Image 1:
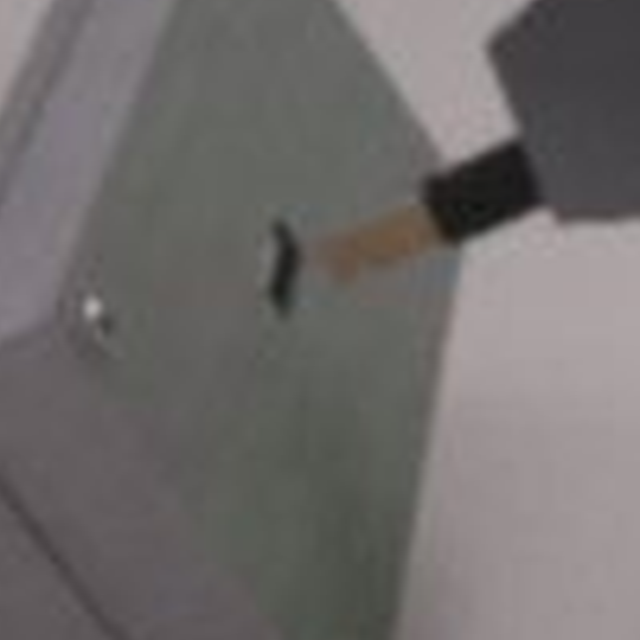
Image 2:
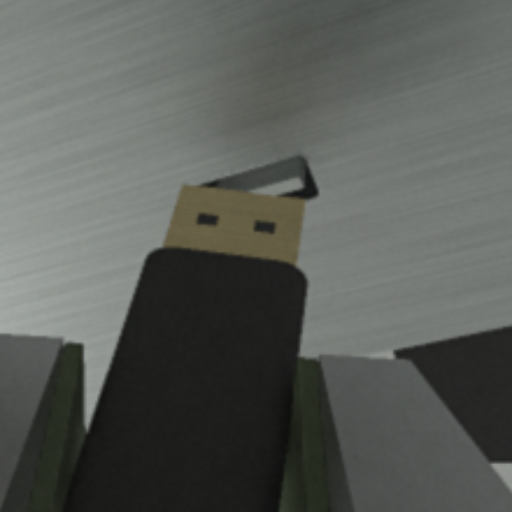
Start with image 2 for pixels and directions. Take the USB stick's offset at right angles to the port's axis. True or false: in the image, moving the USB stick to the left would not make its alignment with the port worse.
False
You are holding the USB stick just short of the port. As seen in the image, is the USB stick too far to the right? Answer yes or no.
No
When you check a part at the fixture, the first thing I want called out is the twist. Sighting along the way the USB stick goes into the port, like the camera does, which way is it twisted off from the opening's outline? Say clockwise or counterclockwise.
clockwise
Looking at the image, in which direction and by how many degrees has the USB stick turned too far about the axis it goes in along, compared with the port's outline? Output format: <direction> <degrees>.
clockwise 26.4
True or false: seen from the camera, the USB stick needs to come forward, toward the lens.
False
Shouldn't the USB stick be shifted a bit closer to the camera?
No
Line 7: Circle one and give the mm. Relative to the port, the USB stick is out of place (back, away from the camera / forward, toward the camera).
Forward, toward the camera, 2 mm
